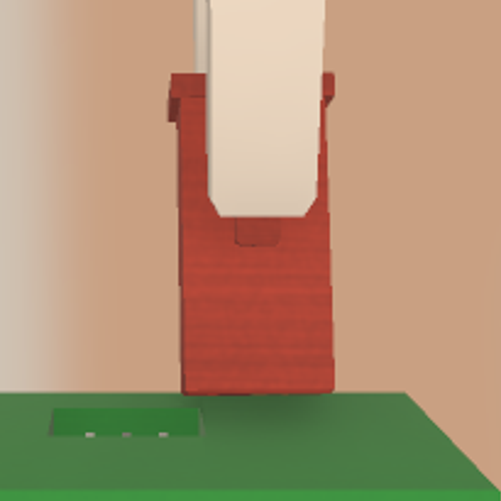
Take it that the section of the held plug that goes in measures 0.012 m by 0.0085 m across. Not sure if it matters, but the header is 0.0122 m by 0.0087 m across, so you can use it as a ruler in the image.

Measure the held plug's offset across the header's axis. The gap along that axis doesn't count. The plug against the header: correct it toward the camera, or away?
toward the camera
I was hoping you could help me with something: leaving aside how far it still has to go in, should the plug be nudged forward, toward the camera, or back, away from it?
forward
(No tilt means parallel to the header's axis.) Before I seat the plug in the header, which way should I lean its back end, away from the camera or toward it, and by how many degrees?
Toward the camera, by 14.6 degrees.
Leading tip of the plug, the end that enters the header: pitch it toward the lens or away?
Away
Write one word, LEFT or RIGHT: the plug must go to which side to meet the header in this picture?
LEFT
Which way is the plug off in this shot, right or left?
It's off to the right.
